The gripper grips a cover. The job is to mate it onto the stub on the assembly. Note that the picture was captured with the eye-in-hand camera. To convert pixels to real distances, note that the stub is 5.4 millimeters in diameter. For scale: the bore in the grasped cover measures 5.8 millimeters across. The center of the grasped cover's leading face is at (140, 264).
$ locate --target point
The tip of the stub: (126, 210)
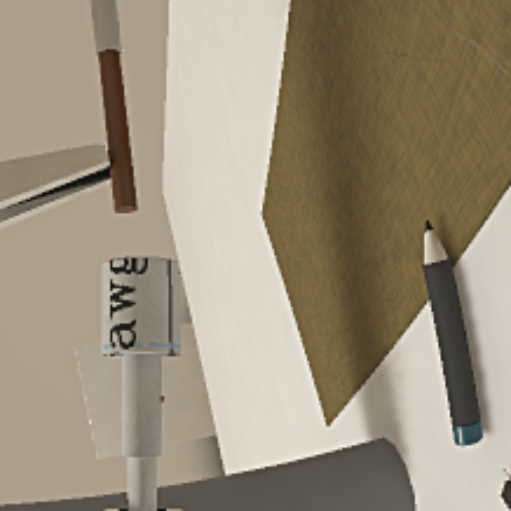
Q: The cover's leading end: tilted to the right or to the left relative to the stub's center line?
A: Right
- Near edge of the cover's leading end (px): (139, 256)

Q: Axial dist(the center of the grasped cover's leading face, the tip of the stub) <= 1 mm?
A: No
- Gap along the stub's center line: 13 mm
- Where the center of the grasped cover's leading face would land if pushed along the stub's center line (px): (134, 210)
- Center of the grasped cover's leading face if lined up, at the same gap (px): (131, 264)
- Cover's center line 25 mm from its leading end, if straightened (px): (152, 375)
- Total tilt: 6 degrees
